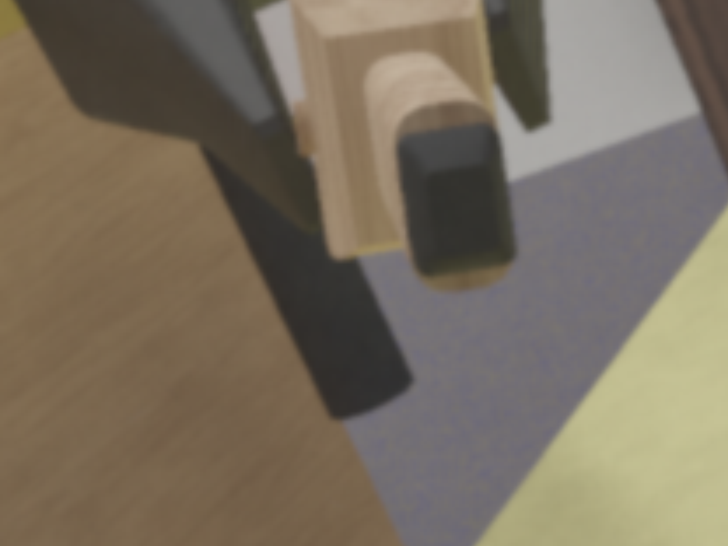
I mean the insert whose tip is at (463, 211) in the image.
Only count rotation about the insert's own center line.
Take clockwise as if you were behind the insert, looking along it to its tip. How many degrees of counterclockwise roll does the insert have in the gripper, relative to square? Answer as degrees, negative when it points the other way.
+16
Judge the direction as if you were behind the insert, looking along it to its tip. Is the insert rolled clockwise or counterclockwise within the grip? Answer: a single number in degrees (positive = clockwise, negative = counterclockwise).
-16
